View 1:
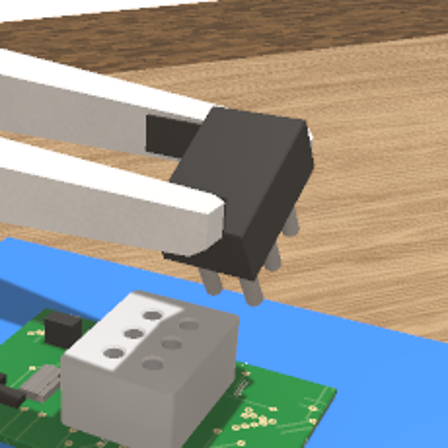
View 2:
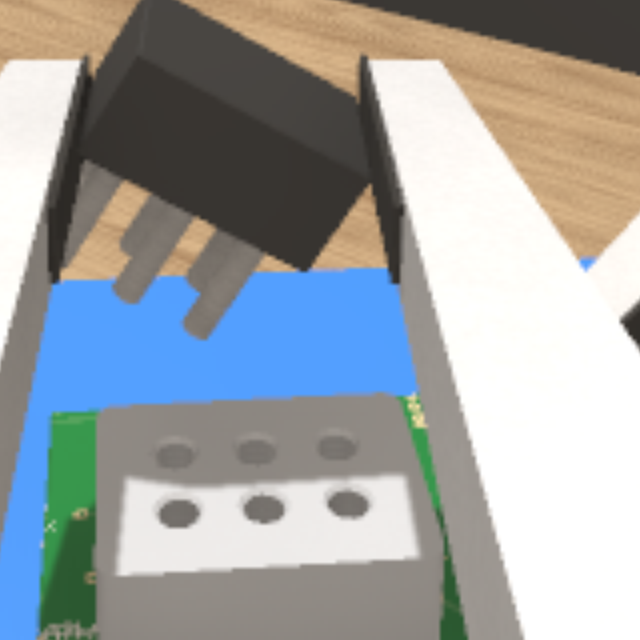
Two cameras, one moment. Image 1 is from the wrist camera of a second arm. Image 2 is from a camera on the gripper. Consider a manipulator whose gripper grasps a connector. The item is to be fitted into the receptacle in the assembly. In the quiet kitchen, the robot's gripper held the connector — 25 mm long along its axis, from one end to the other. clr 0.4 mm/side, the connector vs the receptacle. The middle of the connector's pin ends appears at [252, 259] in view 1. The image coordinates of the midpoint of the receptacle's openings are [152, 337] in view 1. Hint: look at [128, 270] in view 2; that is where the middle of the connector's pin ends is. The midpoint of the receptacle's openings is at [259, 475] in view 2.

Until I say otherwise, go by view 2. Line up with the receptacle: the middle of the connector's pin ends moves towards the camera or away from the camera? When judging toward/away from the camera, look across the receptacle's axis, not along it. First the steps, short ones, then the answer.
View 2: leading end at [128, 270], receptacle at [259, 475]
View 1: leading end at [252, 259], receptacle at [152, 337]
Let g be the gap along the axis, d the offset away from view 2's camera, and s the offset to the right in view 2
s ≈ -12.8 mm
In view 2 it looks 19.2 mm out along the axis: 0.78 g + 0.63 d + 0.04 s = 19.2
In view 1 it looks 15.0 mm out along the axis: 0.86 g - 0.24 d - 0.45 s = 15.0
Solving: g = 14.5 mm, d = 13.4 mm
So: Towards
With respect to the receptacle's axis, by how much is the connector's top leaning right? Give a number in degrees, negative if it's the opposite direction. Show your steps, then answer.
Leading end at [128, 270]
20 mm back along its center line: [228, 119]
If it were straight, that would be at [124, 91]
The difference has a component of 103.3 px right
At about 10.18 px/mm, that's 103.3 / 10.18 = 10.1 mm
Its top leans asin(10.1 / 20) = 30° that way, so its leading end points left
So: 30
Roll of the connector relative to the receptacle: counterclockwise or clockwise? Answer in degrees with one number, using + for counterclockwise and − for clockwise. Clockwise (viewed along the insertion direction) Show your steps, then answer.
Across its leading end, its midline runs from [50, 230] to [205, 309]
Matched to the receptacle, that would run from [50, 234] to [205, 305]
So it's rolled about 4° clockwise
So: -4
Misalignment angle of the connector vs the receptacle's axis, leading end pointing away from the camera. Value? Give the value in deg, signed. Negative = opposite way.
3
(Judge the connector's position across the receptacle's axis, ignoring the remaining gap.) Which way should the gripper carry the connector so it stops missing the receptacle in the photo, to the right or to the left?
It should carry it to the right.
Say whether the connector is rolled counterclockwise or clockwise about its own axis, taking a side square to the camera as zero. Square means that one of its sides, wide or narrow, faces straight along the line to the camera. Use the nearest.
Counterclockwise
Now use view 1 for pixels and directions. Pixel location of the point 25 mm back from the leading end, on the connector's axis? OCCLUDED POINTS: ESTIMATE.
[226, 169]
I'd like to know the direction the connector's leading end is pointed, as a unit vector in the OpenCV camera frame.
[0.34, 0.52, 0.78]
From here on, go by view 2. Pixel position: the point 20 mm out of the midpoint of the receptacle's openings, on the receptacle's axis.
[261, 294]
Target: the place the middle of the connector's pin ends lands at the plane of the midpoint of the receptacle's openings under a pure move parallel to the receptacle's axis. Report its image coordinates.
[131, 391]
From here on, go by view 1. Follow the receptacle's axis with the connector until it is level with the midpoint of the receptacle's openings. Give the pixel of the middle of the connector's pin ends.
[246, 327]
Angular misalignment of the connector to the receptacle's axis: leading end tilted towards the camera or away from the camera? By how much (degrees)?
Away, 27°
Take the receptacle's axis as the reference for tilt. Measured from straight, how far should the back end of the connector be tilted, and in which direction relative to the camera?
27°, away from the camera
